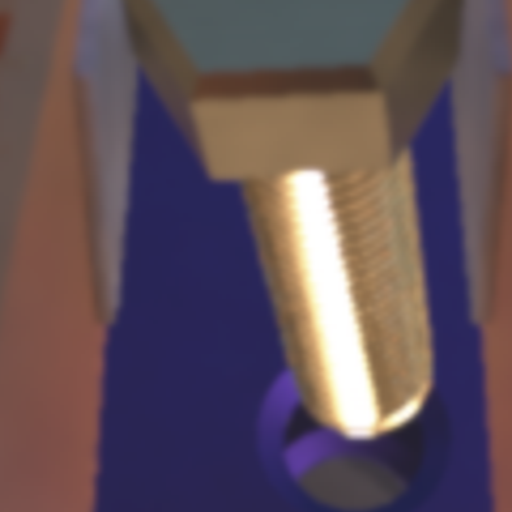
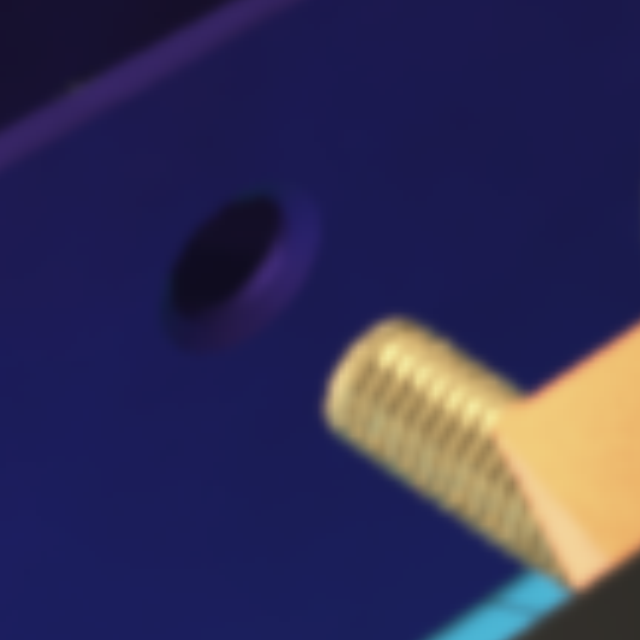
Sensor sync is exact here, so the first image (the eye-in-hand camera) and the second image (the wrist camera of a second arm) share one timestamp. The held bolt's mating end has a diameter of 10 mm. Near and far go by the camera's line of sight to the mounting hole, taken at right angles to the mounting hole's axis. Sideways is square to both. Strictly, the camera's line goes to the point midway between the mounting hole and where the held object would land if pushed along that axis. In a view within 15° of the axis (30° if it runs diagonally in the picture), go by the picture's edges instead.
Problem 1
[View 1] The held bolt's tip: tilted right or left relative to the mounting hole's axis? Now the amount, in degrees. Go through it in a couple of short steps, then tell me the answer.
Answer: Tip at [362, 369]
30 mm back along its center line: [327, 178]
If it were straight, that would be at [377, 170]
The difference has a component of 49.1 px left
At about 17.11 px/mm, that's 49.1 / 17.11 = 2.9 mm
Its tail end leans asin(2.9 / 30) = 6° that way, so its tip points right
=> 6° right
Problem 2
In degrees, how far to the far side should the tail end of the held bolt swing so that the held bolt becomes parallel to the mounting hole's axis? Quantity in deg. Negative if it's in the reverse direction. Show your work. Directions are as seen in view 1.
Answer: Tip at [362, 369]
30 mm back along its center line: [327, 178]
If it were straight, that would be at [377, 170]
The difference has a component of 10.7 px to the near side
At about 15.14 px/mm, that's 10.7 / 15.14 = 0.7 mm
Its tail end leans asin(0.7 / 30) = 1° that way, so its tip points to the far side
=> 1
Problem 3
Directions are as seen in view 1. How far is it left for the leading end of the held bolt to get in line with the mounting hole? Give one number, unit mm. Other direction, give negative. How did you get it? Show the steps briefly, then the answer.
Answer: Tip at [362, 369], mounting hole at [354, 434]
Gap along the axis ≈ 15.6 mm
Pushed straight in, it lands at [356, 447]
Its miss has a component of 3.1 px right
Scale that way ≈ 12.91 px/mm
Offset = 3.1 / 12.91 = 0.2 mm
=> 0.2
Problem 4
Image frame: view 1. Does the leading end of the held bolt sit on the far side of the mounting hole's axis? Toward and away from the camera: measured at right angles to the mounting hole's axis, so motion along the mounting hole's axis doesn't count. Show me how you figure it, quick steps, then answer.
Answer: View 1: tip at [362, 369], mounting hole at [354, 434]
View 2: tip at [374, 376], mounting hole at [241, 269]
Let g be the gap along the axis, d the offset away from view 1's camera, and s the offset to the right in view 1
s ≈ 0.2 mm
In view 1 it looks 4.6 mm out along the axis: 0.36 g + 0.93 d = 4.6
In view 2 it looks 12.2 mm out along the axis: 0.82 g + 0.48 d - 0.32 s = 12.2
Solving: g = 15.6 mm, d = -1.1 mm
=> no
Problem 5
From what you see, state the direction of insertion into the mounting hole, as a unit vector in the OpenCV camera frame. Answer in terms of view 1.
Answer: [0.00, 0.53, 0.85]
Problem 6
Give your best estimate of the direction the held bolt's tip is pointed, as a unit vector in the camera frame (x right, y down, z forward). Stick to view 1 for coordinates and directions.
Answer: [0.10, 0.51, 0.85]
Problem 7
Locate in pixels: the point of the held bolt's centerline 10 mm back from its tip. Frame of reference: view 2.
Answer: [476, 445]
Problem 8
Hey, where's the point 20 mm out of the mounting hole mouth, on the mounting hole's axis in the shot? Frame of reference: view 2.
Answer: [416, 418]
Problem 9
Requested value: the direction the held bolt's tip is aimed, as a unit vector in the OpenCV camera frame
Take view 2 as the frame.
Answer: [-0.76, -0.47, 0.45]
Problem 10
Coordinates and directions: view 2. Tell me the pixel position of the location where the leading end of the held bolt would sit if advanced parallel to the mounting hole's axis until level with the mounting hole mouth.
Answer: [239, 260]
